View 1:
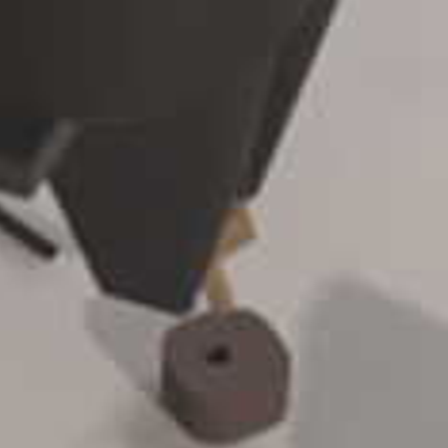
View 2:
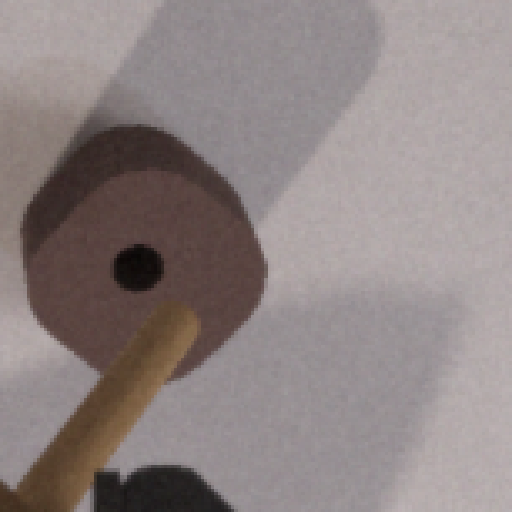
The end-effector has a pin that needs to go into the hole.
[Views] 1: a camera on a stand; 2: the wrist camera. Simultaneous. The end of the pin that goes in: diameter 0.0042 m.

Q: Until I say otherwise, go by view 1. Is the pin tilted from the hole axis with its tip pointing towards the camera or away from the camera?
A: away
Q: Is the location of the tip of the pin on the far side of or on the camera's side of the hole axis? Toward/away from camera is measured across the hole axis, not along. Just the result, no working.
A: far side
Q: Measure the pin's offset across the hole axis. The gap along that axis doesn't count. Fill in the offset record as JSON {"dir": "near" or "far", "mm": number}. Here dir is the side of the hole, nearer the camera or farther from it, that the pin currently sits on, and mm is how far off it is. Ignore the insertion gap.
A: {"dir": "far", "mm": 2.0}
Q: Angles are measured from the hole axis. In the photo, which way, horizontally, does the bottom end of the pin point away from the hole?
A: Right
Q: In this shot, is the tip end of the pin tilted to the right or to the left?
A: It's tilted to the right.
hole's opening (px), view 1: (216, 354)
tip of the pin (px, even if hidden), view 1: (221, 303)
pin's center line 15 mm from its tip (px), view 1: (210, 273)
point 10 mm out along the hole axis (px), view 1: (217, 312)
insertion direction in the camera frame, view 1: [0.07, 0.71, 0.71]
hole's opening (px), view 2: (138, 268)
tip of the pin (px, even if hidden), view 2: (176, 320)
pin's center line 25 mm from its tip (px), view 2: (59, 479)
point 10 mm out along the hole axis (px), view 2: (151, 321)
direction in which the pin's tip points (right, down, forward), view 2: [0.44, -0.54, 0.72]
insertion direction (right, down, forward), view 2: [-0.01, -0.57, 0.82]
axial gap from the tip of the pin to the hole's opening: 10.1 mm
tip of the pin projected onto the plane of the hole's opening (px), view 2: (161, 267)
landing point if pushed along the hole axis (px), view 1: (220, 345)
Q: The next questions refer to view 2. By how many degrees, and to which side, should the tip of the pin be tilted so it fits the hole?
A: 26° to the left
